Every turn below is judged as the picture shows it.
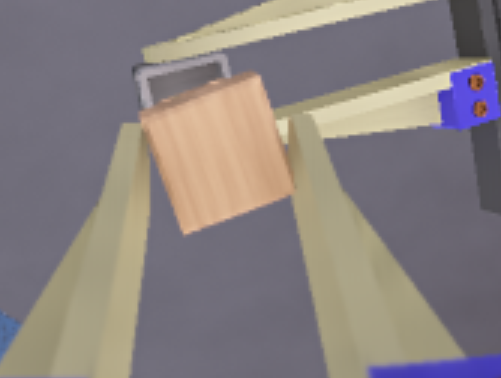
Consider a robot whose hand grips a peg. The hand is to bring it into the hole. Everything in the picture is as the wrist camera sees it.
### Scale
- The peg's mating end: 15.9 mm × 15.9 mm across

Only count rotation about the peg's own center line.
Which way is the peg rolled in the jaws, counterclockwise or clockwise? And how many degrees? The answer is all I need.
counterclockwise, 17°
